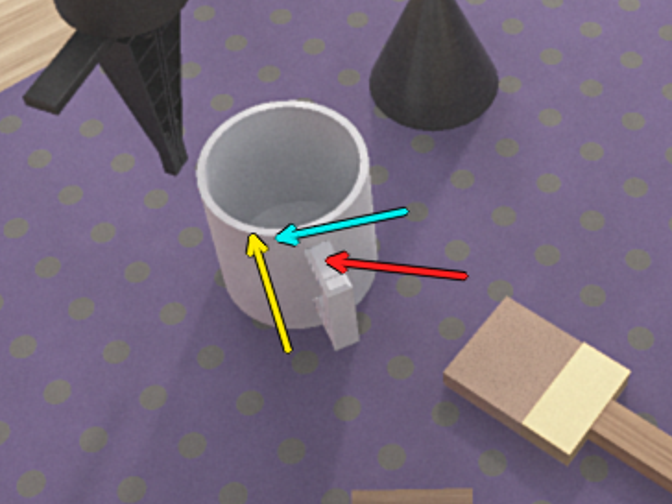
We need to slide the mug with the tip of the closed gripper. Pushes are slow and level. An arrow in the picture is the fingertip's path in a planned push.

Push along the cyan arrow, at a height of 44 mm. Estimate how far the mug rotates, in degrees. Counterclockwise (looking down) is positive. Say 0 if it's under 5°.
-27
